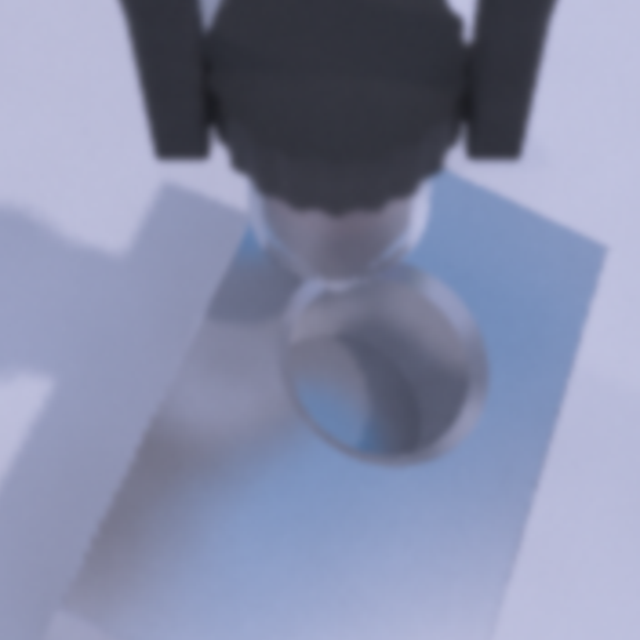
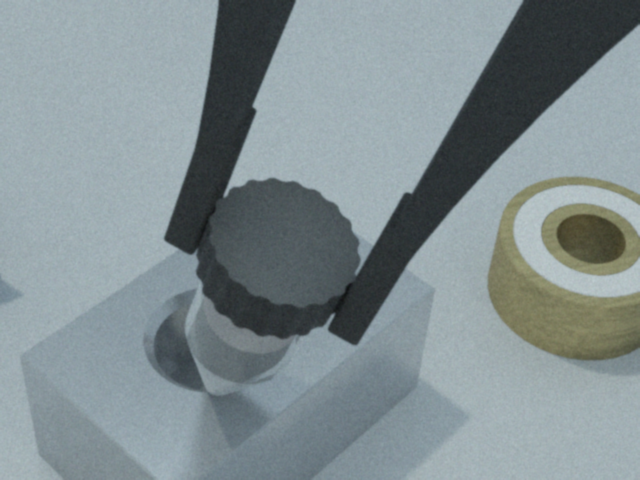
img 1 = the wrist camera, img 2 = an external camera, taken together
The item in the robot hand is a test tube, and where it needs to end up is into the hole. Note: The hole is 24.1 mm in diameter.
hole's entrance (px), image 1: (385, 358)
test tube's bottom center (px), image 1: (338, 272)
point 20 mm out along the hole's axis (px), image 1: (436, 294)
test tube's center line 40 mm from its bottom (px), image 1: (338, 104)
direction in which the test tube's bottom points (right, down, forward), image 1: [0.00, 0.53, 0.85]
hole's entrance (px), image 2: (211, 337)
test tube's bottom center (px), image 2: (217, 383)
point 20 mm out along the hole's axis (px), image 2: (211, 272)
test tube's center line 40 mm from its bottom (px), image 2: (270, 272)
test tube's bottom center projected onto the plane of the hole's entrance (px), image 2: (217, 386)
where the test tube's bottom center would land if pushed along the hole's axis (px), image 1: (336, 275)
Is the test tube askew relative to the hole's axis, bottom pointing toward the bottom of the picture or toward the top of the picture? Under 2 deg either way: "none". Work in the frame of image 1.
none
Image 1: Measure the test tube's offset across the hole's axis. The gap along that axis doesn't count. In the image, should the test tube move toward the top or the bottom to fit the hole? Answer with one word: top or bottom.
bottom
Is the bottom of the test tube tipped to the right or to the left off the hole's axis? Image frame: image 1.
right
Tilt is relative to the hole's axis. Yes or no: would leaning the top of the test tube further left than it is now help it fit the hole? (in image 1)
no
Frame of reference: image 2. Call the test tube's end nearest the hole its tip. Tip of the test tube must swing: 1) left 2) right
2
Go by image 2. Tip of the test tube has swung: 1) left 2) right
1
